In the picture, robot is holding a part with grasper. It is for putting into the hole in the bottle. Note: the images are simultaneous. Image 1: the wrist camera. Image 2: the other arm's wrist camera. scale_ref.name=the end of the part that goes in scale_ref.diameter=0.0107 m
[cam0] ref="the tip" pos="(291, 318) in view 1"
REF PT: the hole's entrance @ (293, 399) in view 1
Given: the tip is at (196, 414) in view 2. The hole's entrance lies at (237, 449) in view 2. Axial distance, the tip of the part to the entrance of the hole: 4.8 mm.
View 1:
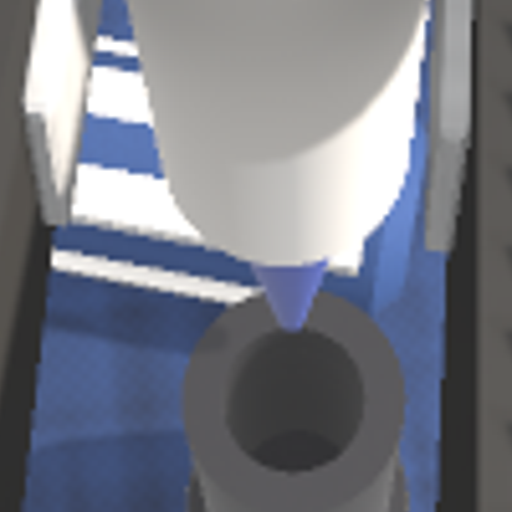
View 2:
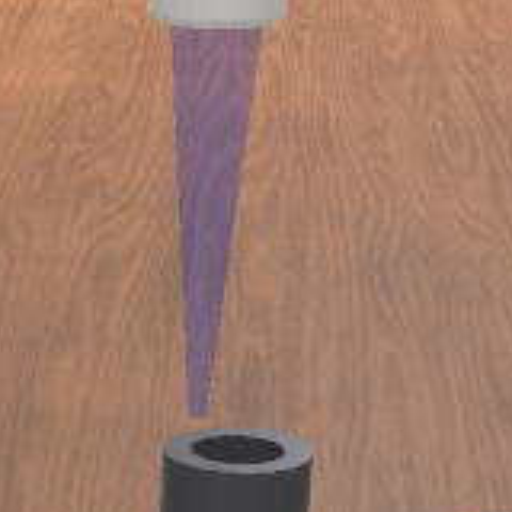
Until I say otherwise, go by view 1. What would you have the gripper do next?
Shift the part 6 mm down in the image. Then guide it straight in.
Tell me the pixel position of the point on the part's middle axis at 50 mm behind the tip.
(284, 132)
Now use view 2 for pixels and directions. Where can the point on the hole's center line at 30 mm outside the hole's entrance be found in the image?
(252, 207)
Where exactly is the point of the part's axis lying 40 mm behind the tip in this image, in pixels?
(214, 81)
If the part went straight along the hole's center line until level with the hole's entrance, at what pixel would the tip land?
(195, 452)
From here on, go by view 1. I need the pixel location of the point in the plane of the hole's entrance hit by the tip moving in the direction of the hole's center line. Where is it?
(291, 331)
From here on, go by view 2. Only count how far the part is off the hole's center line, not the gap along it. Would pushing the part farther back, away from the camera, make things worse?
No
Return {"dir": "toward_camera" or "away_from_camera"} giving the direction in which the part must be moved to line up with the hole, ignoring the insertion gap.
{"dir": "away_from_camera"}
